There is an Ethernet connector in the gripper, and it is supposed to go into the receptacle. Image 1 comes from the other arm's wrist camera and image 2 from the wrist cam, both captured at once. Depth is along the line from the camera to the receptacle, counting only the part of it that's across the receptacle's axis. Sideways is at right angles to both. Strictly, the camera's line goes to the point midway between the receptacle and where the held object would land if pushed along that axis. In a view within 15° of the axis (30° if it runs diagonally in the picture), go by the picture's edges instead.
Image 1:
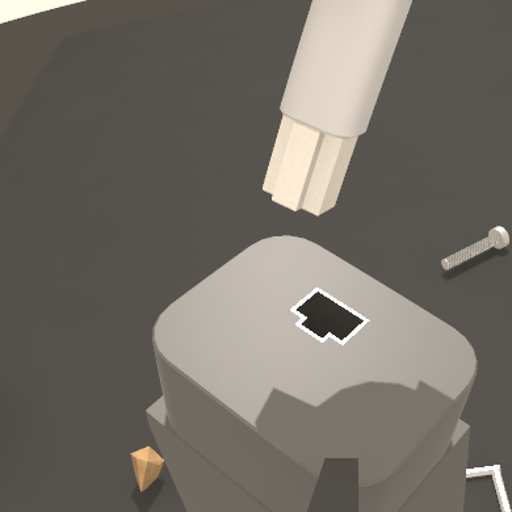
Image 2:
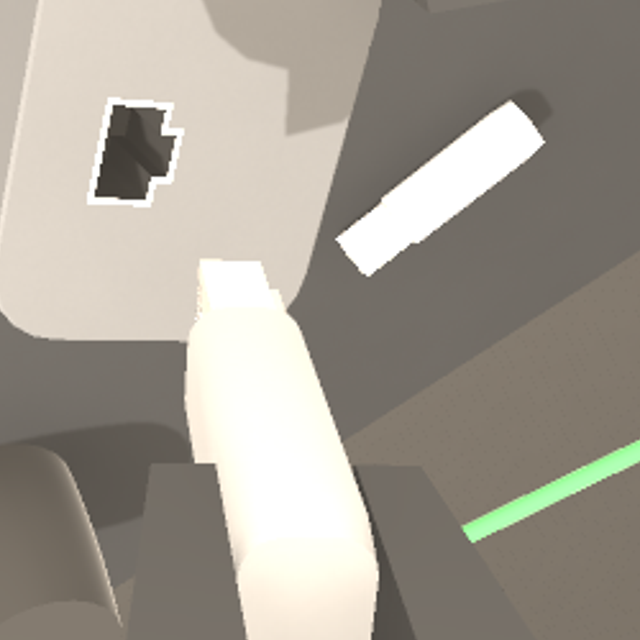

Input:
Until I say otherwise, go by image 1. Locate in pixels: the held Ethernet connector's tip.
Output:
(298, 198)
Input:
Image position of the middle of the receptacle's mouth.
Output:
(329, 315)
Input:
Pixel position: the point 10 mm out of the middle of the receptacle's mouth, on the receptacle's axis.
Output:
(333, 280)
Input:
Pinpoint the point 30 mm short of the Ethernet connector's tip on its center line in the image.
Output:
(348, 39)
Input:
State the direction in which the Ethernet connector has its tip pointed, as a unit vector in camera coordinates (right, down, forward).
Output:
[-0.31, 0.76, 0.58]
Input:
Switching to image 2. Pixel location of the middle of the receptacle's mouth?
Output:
(129, 153)
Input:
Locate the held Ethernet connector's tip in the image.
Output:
(226, 307)
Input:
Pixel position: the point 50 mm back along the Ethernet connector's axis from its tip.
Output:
(294, 570)
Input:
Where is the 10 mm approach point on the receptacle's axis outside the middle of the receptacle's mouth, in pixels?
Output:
(159, 183)
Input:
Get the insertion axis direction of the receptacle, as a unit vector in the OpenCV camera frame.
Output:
[-0.32, -0.45, 0.83]
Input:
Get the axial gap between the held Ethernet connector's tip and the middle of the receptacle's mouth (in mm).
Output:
27.5 mm
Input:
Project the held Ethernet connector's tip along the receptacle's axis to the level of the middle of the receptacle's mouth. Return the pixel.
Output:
(136, 211)
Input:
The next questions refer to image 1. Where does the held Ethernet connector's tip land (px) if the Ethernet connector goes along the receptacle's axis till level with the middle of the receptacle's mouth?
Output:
(292, 303)
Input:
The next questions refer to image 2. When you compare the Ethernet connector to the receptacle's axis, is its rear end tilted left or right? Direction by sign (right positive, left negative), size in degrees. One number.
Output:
-11
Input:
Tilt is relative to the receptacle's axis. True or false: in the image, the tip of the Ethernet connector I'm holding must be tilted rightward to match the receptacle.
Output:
False
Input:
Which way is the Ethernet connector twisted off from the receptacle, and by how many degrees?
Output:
Counterclockwise, 10°
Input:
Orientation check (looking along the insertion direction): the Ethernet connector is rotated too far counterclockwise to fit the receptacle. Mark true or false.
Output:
True
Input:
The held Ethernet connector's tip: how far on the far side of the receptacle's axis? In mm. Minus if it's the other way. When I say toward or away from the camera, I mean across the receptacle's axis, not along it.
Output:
6.8
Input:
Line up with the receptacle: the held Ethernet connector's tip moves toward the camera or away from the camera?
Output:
toward
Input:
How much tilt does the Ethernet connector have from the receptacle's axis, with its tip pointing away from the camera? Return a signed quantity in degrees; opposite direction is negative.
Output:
16
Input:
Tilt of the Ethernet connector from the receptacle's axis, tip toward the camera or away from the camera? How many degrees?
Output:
away, 16°
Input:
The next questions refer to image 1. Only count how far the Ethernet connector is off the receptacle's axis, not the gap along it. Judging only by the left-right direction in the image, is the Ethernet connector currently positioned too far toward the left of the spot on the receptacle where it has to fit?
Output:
Yes
